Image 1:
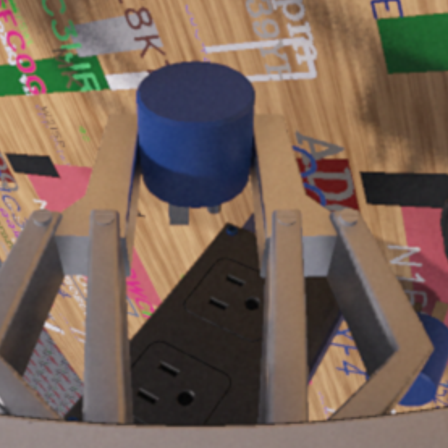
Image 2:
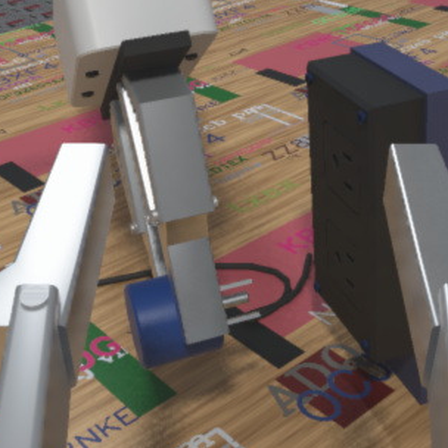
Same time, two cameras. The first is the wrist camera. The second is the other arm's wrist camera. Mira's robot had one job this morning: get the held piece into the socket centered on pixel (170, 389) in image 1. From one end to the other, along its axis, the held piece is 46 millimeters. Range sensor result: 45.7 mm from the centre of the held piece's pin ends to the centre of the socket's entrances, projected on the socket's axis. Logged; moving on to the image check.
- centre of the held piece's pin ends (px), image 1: [195, 210]
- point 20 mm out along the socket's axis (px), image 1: [166, 360]
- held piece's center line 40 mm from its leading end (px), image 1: [195, 107]
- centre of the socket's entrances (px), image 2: [341, 167]
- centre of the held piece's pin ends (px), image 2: [251, 296]
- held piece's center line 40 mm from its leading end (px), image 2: [149, 323]
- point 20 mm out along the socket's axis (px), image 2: [294, 178]
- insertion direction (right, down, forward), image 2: [0.93, -0.20, 0.29]
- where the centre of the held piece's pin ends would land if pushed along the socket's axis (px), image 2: [358, 267]
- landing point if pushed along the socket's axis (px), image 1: [199, 295]

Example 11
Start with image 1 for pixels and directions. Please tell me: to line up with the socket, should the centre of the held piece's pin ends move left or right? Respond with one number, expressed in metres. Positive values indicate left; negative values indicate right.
+0.0128

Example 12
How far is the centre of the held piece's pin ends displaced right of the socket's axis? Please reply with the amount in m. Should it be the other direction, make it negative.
+0.0128

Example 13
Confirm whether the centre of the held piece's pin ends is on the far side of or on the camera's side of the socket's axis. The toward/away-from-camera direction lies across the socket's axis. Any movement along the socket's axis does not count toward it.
far side

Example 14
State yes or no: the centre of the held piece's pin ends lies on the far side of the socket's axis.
yes

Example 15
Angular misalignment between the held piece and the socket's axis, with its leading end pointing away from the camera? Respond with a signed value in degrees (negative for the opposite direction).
+1

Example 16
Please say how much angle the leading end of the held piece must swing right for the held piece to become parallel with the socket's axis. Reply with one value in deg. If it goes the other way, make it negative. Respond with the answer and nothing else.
+2

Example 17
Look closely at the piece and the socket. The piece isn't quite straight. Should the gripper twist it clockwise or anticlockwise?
clockwise

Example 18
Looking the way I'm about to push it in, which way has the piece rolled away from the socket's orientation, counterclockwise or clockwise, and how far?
Counterclockwise, 32°.

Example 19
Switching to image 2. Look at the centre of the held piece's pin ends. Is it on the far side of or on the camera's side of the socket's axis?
far side
